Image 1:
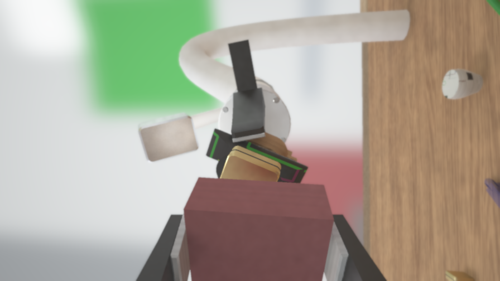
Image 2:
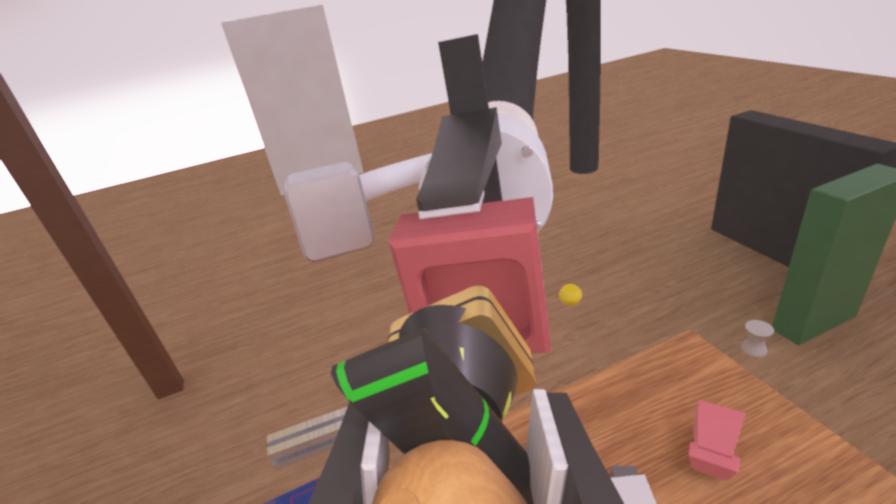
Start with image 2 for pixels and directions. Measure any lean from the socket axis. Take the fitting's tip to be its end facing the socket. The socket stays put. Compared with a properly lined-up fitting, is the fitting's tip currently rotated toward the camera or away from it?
The tip is rotated 4.3° toward the camera.
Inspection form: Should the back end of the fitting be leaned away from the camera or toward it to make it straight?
The back end should be leaned 4.3° toward the camera.
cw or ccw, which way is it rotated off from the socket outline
ccw
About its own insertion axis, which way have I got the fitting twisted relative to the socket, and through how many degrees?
Counterclockwise, through 18.5 degrees.
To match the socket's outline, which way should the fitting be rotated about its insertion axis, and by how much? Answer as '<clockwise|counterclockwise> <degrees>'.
clockwise 18.5
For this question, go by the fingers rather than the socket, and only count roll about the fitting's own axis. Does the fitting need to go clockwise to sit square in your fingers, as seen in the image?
Yes
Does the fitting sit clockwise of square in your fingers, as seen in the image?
No
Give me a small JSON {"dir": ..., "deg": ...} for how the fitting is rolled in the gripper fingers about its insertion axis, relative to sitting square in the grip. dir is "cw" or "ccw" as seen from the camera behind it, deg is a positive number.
{"dir": "ccw", "deg": 31.6}
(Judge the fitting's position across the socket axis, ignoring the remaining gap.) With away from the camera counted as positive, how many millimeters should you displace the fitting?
8.7 mm
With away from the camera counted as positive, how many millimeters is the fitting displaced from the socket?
-8.7 mm
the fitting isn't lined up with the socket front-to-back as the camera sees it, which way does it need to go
back, away from the camera
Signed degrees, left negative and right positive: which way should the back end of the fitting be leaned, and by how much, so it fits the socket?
-6.2°
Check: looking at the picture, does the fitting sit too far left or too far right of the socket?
Too far left
